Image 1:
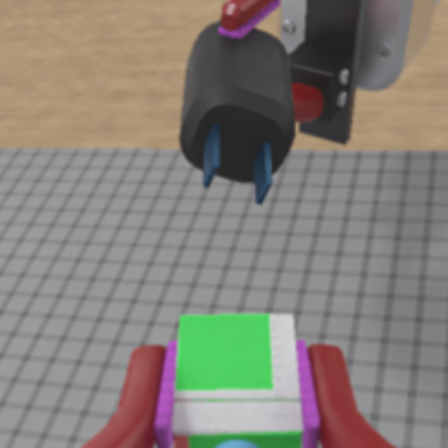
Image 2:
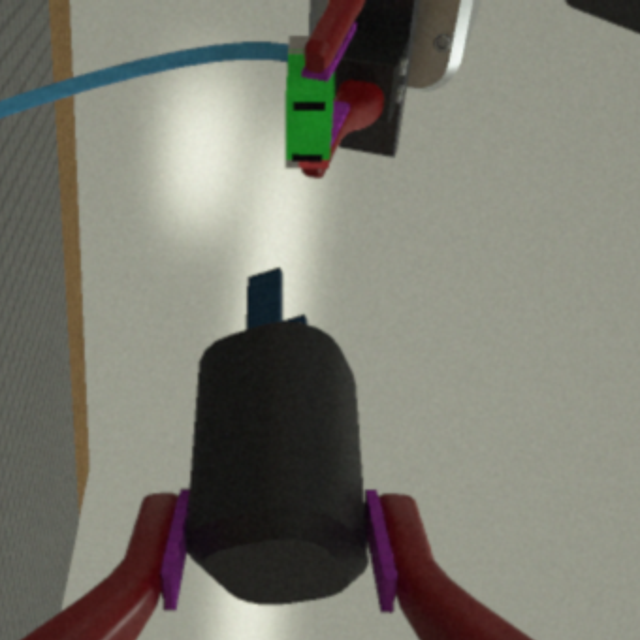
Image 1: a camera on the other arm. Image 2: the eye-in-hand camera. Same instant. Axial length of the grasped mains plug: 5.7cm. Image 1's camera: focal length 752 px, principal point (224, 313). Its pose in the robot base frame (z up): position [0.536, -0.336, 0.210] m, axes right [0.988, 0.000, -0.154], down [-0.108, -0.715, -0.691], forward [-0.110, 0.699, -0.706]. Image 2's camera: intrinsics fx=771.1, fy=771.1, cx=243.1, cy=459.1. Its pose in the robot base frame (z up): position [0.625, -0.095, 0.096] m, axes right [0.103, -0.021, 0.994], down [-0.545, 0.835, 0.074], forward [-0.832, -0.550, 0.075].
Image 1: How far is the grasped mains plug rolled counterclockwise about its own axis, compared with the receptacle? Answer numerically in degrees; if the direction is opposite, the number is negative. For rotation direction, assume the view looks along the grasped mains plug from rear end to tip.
+22.0
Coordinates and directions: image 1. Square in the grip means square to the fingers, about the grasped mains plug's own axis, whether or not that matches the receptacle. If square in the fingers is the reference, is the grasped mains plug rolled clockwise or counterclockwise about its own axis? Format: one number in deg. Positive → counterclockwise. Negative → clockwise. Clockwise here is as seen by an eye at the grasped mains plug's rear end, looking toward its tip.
+22.0
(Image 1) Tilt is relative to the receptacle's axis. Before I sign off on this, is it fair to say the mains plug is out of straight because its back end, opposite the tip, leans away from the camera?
No
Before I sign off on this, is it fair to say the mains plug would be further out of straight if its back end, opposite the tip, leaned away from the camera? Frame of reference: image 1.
No
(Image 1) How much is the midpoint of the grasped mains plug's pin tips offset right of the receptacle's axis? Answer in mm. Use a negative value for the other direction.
+0.4
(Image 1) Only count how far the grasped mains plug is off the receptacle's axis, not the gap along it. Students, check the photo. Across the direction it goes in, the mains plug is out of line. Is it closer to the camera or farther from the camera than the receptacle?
Farther
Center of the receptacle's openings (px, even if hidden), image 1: (236, 337)
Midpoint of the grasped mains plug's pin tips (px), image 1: (237, 186)
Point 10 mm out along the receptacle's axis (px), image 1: (236, 297)
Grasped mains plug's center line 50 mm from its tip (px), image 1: (237, 75)
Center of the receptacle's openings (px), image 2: (308, 133)
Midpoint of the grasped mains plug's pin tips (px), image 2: (278, 297)
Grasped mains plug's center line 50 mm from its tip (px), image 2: (277, 534)
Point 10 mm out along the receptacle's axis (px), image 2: (307, 160)
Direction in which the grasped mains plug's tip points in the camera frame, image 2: [0.03, -0.83, 0.56]
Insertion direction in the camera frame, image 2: [0.07, -0.83, 0.55]
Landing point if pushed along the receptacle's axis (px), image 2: (288, 131)
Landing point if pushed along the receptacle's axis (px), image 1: (239, 355)
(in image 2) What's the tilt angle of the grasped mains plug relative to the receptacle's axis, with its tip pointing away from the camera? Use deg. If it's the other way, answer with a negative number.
+0.2
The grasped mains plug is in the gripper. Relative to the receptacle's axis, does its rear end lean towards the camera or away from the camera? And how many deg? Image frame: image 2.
Towards, 0.2°
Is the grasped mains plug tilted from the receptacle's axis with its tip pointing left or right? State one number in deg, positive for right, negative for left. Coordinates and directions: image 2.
-2.4
